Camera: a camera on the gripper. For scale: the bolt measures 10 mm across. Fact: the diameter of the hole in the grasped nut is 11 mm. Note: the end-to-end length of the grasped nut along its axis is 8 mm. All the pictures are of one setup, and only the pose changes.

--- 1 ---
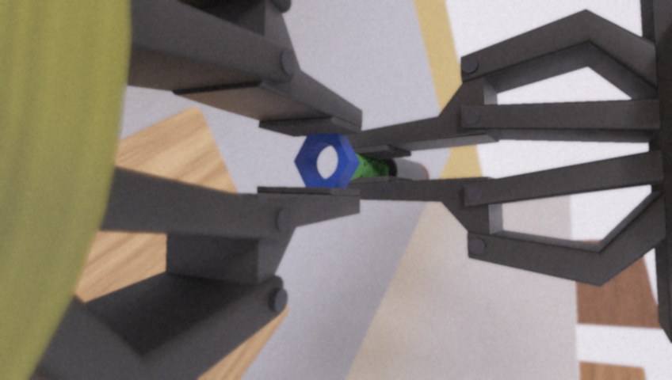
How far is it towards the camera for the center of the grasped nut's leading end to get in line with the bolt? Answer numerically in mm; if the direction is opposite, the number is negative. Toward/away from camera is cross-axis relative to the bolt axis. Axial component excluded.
0
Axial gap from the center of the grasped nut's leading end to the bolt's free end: 15 mm

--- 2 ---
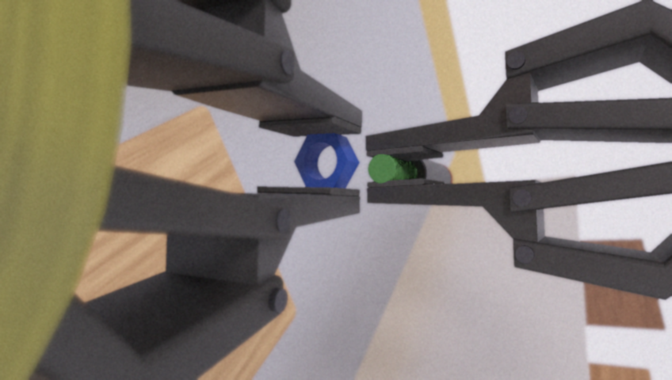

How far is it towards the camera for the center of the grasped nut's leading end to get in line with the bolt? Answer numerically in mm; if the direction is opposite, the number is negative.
12
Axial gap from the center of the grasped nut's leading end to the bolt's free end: 11 mm

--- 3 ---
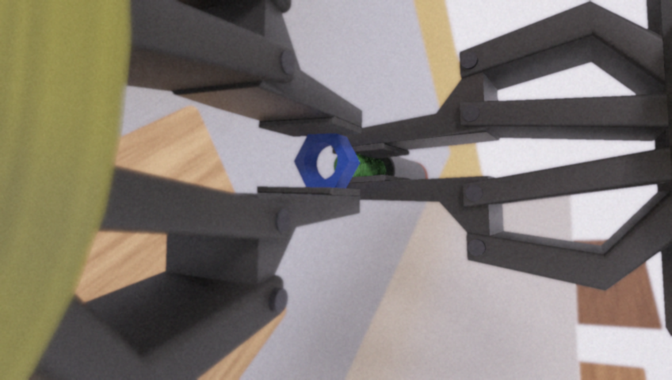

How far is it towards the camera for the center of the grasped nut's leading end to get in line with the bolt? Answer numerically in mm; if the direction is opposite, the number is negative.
0
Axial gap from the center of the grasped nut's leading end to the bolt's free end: 10 mm

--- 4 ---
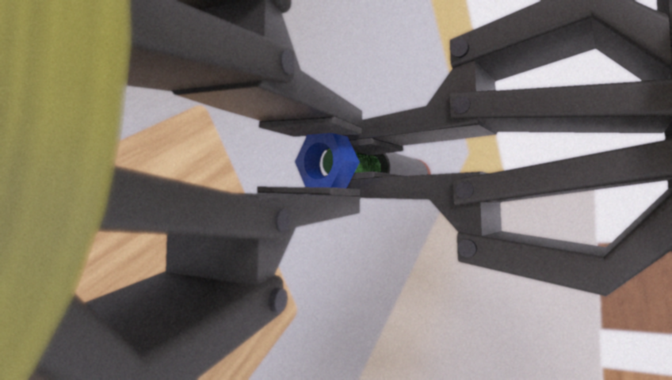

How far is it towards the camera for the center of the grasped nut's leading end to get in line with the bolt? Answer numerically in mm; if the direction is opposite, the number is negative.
-2
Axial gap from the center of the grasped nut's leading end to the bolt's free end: 3 mm

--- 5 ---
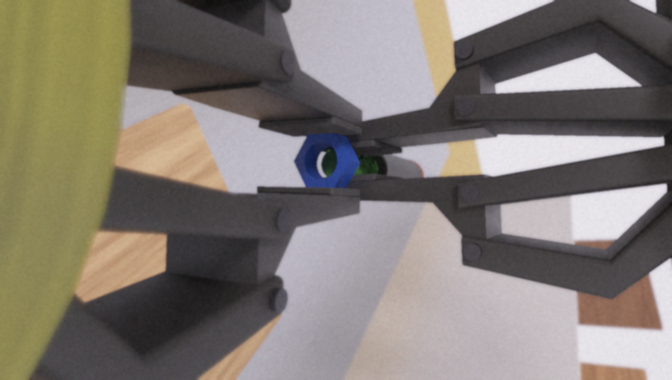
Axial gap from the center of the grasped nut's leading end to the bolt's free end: 1 mm

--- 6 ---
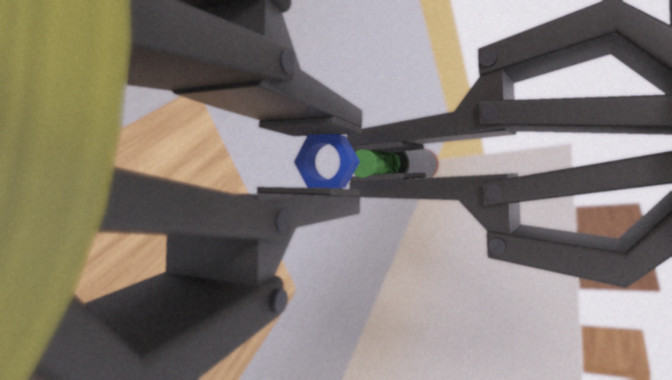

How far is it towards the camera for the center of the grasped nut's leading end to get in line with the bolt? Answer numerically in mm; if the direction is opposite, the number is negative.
5
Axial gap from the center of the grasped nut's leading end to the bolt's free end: 13 mm

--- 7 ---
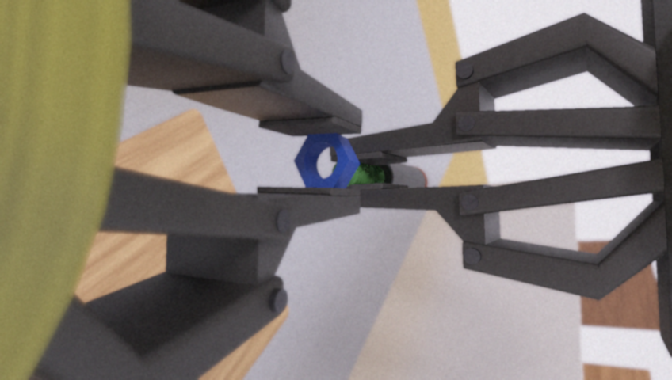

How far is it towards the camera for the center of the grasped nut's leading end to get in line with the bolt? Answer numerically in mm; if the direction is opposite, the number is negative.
-1
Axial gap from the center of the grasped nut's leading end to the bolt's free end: 11 mm

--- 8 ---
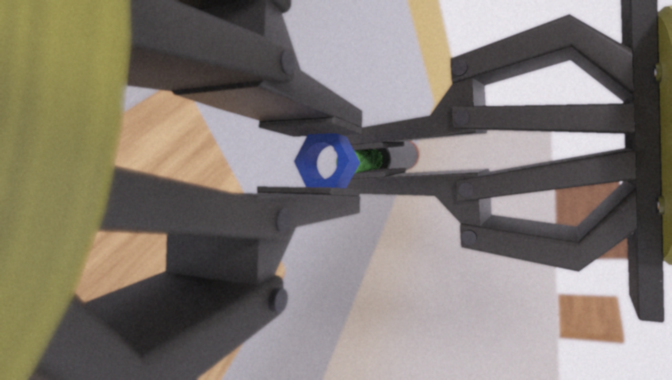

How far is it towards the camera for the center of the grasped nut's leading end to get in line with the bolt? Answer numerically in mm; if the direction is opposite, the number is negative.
-4
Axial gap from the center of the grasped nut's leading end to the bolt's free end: 22 mm
